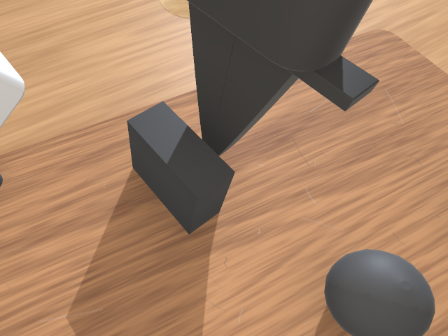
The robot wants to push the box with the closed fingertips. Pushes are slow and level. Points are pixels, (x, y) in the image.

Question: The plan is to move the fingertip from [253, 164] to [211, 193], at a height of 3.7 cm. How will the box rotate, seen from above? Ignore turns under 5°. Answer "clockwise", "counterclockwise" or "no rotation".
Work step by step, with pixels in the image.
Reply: In the image, it goes mostly left.
The center of mass is at [176, 169]. Projected to the push's height, it's at [177, 157].
The push's line passes below the center of mass.
Pushing left, below the center of mass, turns it clockwise.
Answer: clockwise
